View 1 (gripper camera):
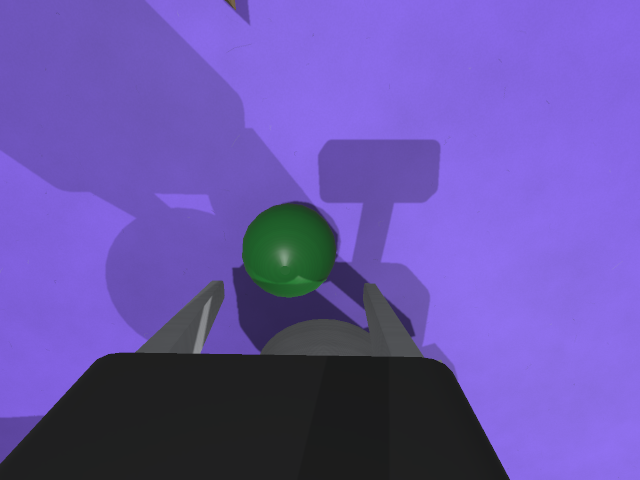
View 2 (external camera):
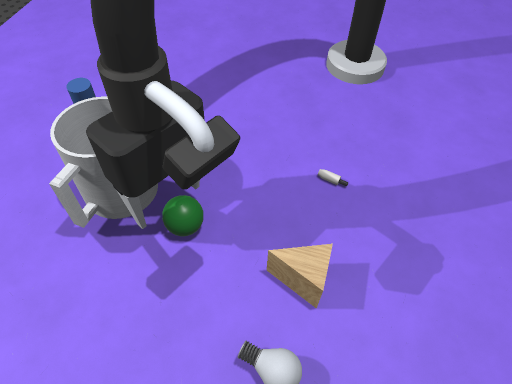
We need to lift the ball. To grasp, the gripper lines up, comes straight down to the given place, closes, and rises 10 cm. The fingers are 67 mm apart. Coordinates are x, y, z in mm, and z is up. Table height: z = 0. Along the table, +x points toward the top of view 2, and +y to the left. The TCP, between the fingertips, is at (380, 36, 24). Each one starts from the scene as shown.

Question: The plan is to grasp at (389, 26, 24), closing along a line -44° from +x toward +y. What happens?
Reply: A finger catches its edge, and pushes it aside.

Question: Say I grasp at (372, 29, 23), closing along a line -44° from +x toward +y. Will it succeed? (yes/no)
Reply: yes

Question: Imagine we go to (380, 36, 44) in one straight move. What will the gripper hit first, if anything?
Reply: Nothing

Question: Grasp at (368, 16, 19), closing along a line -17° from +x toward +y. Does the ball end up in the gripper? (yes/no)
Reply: yes

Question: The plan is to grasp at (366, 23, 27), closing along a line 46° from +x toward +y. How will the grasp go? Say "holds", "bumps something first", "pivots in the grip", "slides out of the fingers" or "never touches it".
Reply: holds

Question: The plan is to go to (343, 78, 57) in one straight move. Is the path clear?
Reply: Yes
